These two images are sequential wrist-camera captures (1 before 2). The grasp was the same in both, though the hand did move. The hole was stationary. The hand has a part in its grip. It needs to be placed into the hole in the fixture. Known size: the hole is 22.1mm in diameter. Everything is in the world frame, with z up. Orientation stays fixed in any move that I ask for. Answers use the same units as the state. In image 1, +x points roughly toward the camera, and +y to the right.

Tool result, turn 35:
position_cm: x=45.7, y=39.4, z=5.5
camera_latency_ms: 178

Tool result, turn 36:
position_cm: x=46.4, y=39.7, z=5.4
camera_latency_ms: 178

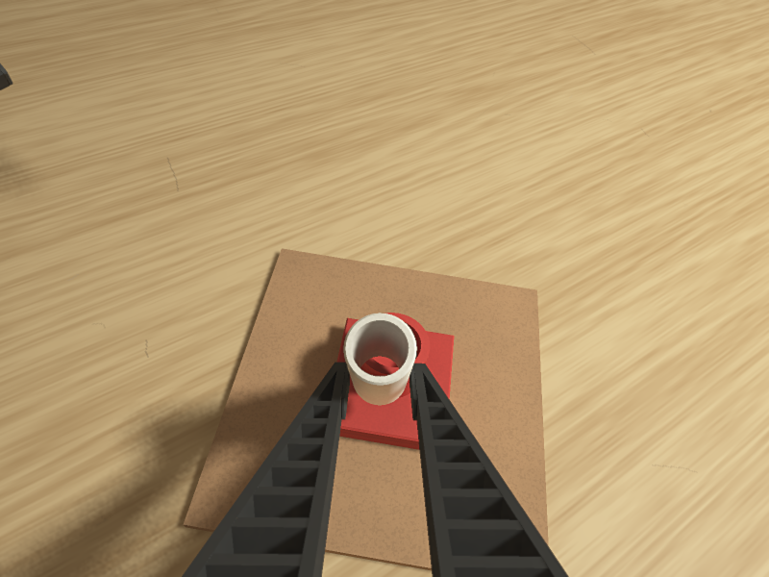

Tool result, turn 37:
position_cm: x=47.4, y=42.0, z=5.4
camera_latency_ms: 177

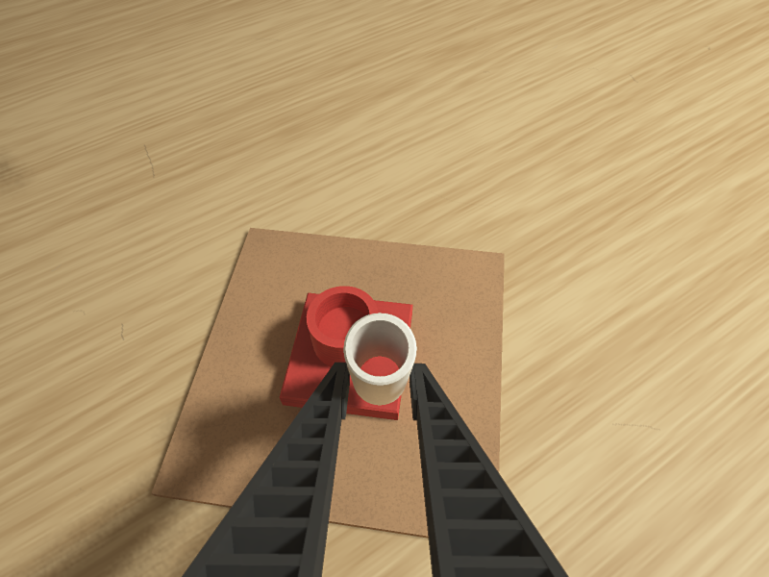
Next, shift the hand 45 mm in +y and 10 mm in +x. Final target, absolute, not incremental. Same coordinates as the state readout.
x=48.4, y=46.5, z=5.4
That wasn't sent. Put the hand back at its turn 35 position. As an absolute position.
x=45.7, y=39.4, z=5.5
